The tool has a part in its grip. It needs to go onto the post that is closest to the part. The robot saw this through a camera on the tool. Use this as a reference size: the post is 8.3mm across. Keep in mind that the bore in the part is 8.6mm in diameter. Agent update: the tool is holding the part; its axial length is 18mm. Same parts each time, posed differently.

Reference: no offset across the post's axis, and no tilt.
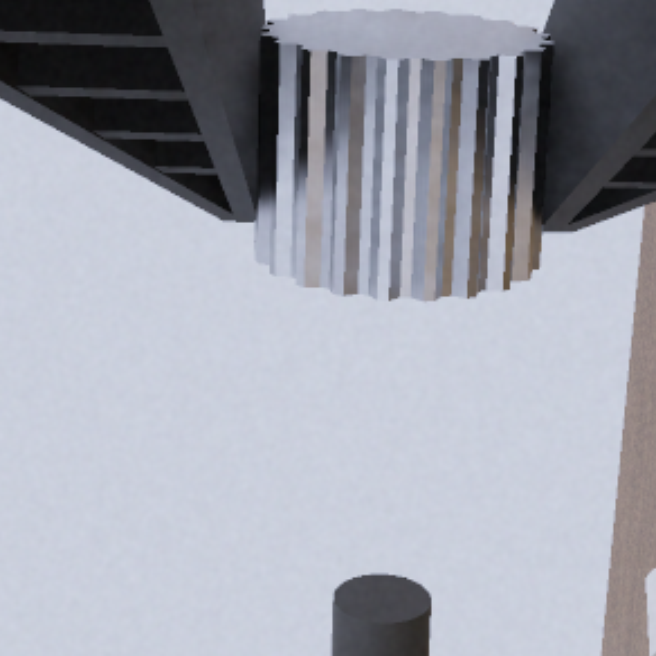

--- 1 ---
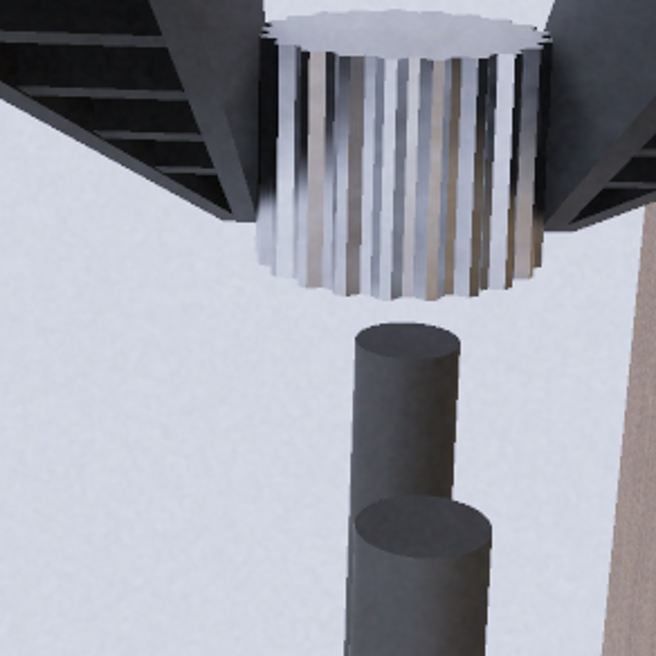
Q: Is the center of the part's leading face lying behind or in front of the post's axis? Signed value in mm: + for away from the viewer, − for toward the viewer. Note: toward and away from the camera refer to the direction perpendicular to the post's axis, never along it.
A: 3.8
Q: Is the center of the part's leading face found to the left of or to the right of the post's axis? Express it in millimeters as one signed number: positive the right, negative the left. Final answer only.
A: -1.0
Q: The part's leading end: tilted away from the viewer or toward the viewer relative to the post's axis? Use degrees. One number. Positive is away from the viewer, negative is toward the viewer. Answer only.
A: 0
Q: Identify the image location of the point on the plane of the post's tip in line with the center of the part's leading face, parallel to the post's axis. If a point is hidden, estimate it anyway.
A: (395, 323)

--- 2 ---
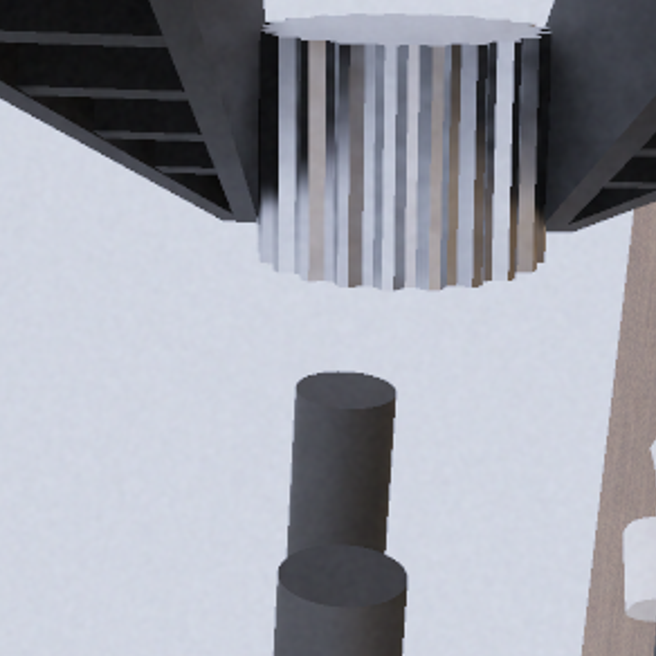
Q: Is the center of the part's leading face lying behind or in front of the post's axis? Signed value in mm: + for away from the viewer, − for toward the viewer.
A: -1.2
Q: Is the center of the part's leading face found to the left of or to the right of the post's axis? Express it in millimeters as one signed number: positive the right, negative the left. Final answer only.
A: 3.7
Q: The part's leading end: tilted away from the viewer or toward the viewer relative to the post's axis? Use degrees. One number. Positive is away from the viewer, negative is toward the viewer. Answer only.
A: -3
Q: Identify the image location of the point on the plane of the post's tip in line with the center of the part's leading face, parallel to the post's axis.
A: (391, 398)

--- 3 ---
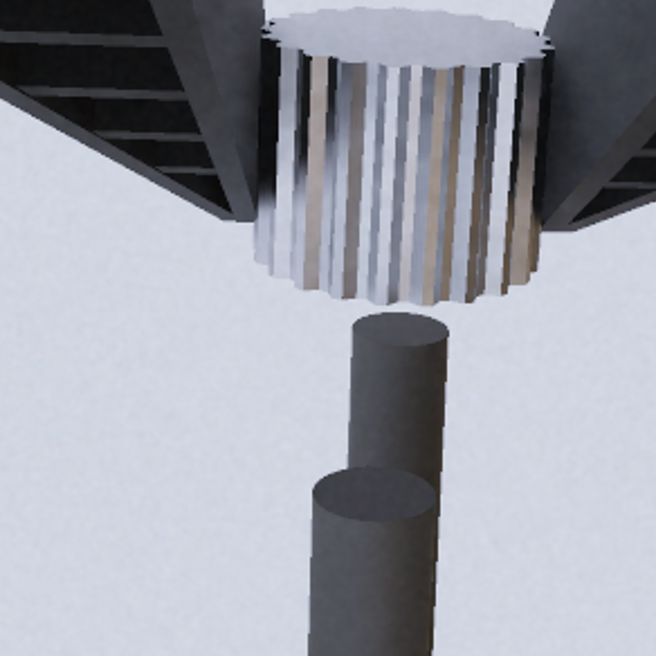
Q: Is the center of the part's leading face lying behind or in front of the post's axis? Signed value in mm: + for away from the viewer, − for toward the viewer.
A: -7.0
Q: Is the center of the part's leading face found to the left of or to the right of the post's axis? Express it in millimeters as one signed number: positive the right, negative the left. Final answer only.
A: -0.7
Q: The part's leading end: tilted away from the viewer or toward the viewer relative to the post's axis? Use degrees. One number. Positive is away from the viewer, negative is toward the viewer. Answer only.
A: 1
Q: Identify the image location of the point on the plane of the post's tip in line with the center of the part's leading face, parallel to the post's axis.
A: (391, 358)

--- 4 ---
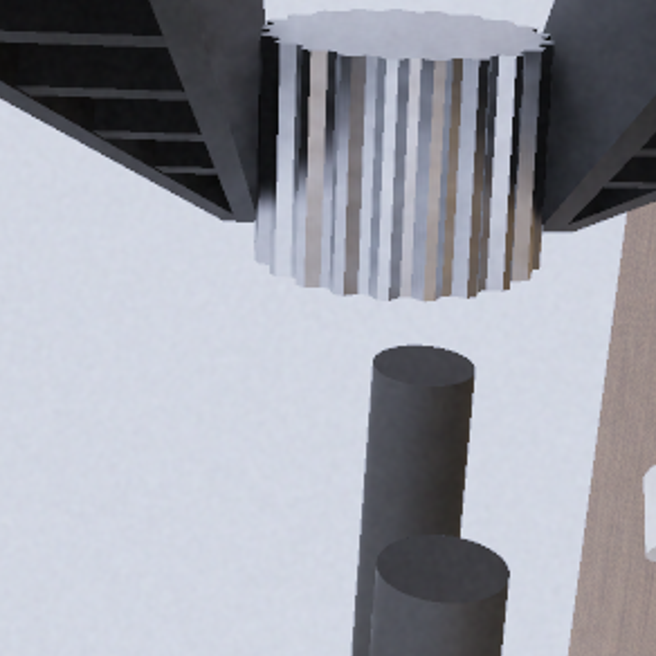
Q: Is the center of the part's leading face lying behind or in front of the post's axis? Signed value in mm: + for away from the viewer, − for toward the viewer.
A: 1.6
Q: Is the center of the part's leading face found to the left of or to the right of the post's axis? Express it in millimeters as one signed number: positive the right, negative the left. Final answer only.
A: -2.9
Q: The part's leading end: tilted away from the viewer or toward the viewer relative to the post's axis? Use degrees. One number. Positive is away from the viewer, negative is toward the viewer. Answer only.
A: -2
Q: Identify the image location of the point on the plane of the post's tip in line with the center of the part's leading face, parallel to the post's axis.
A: (389, 354)

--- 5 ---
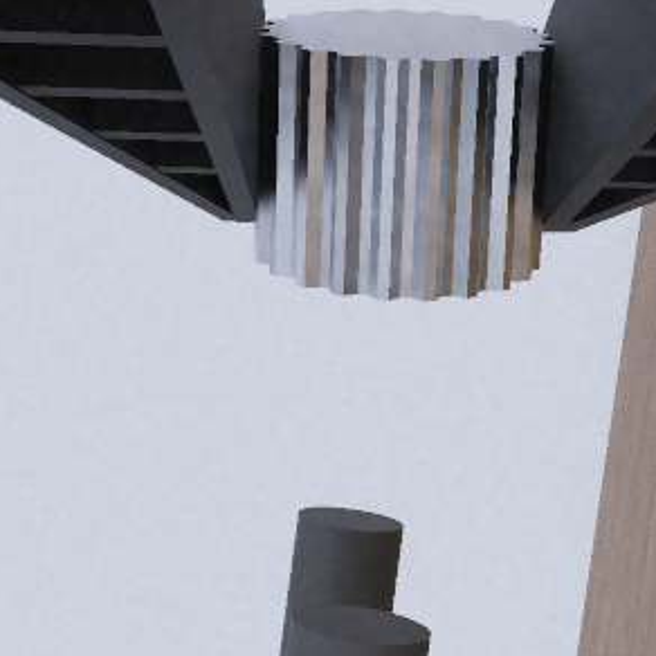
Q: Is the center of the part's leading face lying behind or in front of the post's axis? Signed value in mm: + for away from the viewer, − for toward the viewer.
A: 2.7
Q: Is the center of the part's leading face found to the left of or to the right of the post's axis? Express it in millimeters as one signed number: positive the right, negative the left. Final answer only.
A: 0.8
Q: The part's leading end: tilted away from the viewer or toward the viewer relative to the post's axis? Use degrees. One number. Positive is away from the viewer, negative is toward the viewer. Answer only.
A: 16
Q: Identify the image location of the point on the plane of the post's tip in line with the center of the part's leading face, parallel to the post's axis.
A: (362, 513)

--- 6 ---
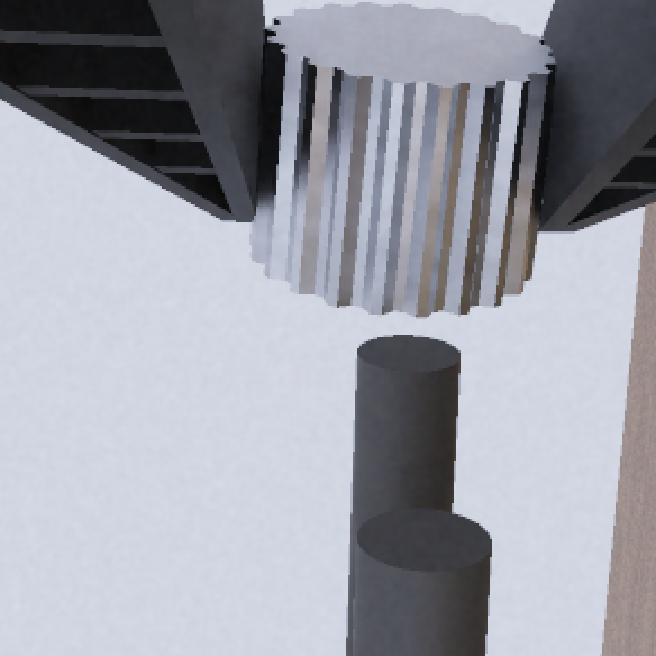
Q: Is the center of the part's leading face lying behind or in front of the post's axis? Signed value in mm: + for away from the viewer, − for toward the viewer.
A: 3.2
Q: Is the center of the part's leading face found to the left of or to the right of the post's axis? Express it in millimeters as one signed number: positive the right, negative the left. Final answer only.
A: -1.8
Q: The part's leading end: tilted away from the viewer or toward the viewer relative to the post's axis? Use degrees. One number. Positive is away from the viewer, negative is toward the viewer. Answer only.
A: 5
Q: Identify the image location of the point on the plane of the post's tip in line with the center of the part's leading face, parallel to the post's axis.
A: (387, 338)

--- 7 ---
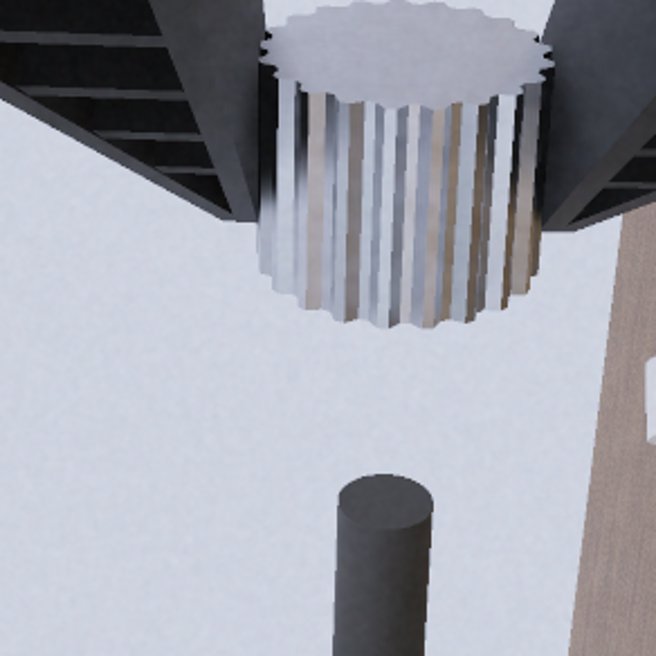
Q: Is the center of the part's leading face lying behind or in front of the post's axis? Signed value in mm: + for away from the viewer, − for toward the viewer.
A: 0.0
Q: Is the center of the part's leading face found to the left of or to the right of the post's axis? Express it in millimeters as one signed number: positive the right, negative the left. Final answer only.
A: 0.0
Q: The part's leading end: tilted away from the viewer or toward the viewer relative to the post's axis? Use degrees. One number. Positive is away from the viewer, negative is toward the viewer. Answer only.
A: 2
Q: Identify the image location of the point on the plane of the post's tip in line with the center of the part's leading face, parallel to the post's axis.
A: (385, 501)
